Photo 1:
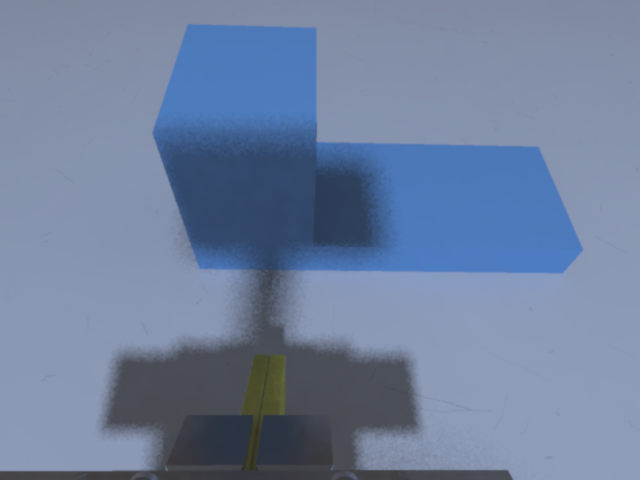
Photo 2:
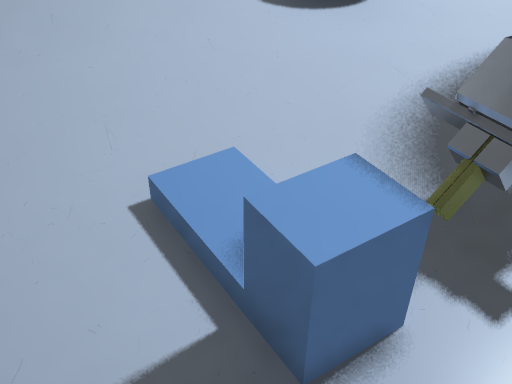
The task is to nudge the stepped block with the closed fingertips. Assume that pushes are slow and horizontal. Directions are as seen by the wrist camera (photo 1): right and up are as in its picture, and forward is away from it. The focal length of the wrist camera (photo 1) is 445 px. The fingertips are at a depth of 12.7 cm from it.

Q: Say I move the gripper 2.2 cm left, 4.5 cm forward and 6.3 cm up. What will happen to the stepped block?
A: It slides, and turns clockwise by about 20° (seen from above).

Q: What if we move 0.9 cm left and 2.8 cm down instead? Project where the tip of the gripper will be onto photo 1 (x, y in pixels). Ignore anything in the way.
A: (238, 474)
